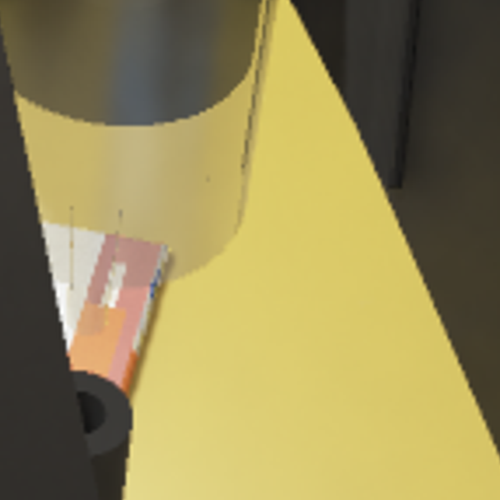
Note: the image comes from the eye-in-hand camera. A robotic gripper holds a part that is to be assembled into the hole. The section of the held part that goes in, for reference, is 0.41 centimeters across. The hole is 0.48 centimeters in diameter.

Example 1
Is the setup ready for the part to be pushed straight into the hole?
Yes. It's lined up and straight, so guide it straight in.
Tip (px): x=86, y=321
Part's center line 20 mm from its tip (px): x=103, y=147
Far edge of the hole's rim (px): x=81, y=391
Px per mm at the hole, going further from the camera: 9.0
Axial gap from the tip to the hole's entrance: 11.7 mm
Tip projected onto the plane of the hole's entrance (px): x=77, y=411
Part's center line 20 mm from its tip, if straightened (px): x=103, y=147
